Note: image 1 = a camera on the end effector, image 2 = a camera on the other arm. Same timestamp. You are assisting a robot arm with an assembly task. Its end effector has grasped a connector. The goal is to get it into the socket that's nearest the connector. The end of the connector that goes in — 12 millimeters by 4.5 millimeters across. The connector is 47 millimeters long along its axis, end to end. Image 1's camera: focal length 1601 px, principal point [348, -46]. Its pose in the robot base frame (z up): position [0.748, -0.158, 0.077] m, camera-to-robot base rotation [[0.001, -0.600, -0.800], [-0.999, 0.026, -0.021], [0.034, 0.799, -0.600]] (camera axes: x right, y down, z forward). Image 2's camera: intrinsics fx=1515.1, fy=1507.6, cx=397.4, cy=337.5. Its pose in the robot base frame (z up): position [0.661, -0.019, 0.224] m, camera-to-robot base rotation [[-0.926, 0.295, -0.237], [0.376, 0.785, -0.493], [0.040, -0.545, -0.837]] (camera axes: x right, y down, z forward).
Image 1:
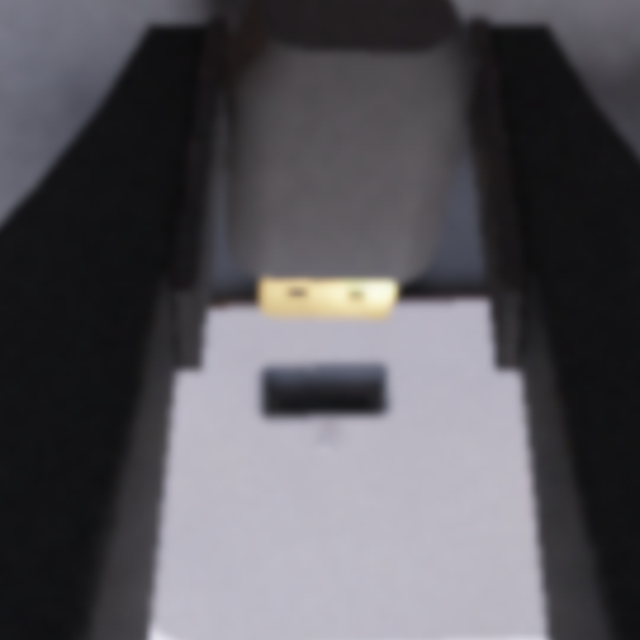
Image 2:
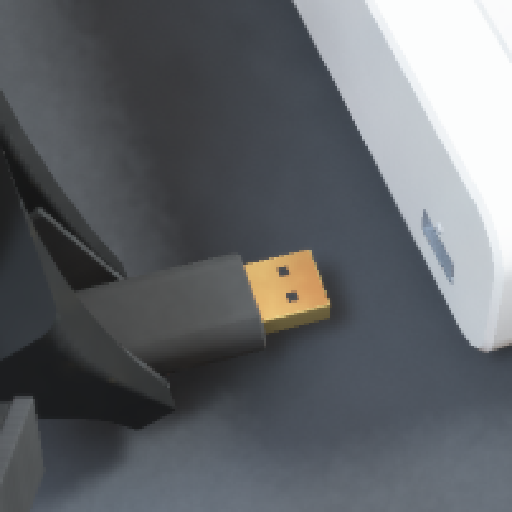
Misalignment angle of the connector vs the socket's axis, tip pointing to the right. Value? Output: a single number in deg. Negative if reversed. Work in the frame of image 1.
-3
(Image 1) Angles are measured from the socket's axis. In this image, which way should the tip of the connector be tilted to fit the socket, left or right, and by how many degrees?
Right, 3 degrees
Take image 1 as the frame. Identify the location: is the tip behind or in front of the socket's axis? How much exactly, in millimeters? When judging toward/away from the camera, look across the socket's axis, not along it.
0.7 mm behind
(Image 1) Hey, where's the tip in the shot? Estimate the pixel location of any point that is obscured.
[324, 296]
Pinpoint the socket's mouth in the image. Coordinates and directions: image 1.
[324, 391]
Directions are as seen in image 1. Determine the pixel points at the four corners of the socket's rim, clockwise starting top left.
[263, 369], [383, 366], [386, 412], [263, 416]
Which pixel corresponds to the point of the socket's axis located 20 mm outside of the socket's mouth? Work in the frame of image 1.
[321, 310]
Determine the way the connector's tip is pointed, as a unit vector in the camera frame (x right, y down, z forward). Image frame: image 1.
[-0.06, 0.60, 0.80]
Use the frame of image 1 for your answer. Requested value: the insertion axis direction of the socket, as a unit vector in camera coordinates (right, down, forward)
[0.00, 0.60, 0.80]
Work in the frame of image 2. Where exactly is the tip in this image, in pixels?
[320, 283]
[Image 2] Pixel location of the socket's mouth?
[437, 246]
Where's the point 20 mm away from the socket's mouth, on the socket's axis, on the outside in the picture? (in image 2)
[329, 279]
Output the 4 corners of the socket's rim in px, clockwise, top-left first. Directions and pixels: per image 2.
[424, 211], [453, 265], [451, 283], [423, 228]
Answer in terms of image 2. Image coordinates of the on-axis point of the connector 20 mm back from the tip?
[205, 311]
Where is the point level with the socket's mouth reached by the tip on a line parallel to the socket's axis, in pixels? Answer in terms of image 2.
[436, 247]
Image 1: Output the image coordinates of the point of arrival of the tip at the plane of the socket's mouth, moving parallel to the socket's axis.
[327, 384]
